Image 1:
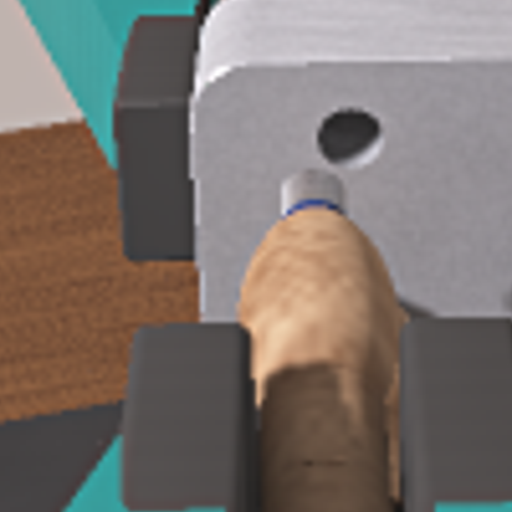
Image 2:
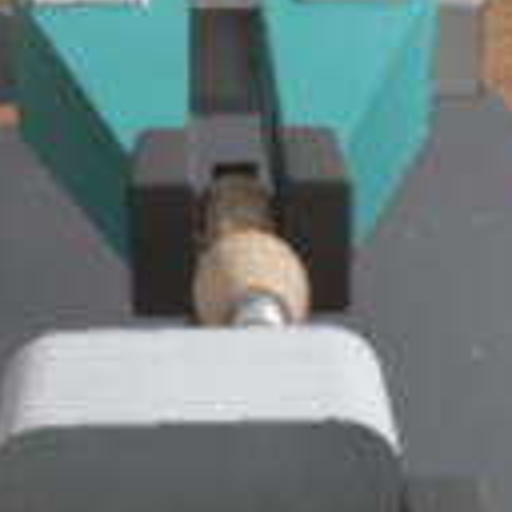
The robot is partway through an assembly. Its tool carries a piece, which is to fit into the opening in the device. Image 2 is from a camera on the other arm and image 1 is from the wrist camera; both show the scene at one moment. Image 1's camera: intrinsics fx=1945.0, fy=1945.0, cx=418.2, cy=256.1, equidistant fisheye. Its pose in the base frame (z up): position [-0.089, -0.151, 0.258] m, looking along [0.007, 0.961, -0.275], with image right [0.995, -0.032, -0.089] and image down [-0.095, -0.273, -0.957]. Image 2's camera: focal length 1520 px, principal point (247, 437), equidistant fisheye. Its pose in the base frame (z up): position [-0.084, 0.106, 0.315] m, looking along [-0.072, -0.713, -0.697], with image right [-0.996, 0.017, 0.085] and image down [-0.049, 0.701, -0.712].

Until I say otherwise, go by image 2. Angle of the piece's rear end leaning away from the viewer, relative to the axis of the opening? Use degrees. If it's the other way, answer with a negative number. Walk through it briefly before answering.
Tip at (259, 340)
50 mm back along its center line: (235, 213)
If it were straight, that would be at (241, 159)
The difference has a component of 52.5 px away from the viewer
At about 7.35 px/mm, that's 52.5 / 7.35 = 7.1 mm
Its rear end leans asin(7.1 / 50) = 8° that way, so its tip points toward the viewer
So: 8
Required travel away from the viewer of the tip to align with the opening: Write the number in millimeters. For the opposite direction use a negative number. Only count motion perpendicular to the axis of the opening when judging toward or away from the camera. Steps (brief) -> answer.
Image 2: tip at (259, 340), opening at (229, 400)
Image 1: tip at (313, 194), opening at (350, 138)
Let g be the gap along the axis, d the offset away from image 2's camera, and s the offset to the right in image 2
s ≈ 3.1 mm
In image 2 it looks 5.5 mm out along the axis: 0.49 g - 0.87 d + 0.02 s = 5.5
In image 1 it looks 4.2 mm out along the axis: 0.44 g + 0.89 d - 0.08 s = 4.2
Solving: g = 10.6 mm, d = -0.3 mm
So: 0.3
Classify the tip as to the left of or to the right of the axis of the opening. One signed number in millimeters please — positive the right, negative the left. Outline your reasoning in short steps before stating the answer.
Tip at (259, 340), opening at (229, 400)
Gap along the axis ≈ 10.6 mm
Pushed straight in, it lands at (264, 395)
Its miss has a component of 35.4 px to the right
Scale that way ≈ 11.26 px/mm
Offset = 35.4 / 11.26 = 3.1 mm
So: 3.1
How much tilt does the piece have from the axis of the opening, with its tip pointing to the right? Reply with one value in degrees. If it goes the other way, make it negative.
1
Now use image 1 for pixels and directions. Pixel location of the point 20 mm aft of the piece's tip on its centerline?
(320, 360)
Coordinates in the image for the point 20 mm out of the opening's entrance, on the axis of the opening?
(356, 256)
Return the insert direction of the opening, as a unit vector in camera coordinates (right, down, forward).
[-0.05, -0.49, 0.87]
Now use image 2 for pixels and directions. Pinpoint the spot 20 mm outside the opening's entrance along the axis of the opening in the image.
(223, 303)
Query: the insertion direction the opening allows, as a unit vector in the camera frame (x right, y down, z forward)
[0.04, 0.51, -0.86]
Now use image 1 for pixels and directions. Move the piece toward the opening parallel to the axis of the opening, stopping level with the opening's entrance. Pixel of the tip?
(312, 134)
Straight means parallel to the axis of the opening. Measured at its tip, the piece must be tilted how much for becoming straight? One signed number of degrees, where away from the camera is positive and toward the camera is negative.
+8°
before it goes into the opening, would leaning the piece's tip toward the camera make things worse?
yes
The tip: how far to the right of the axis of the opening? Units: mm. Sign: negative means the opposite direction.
-3.1
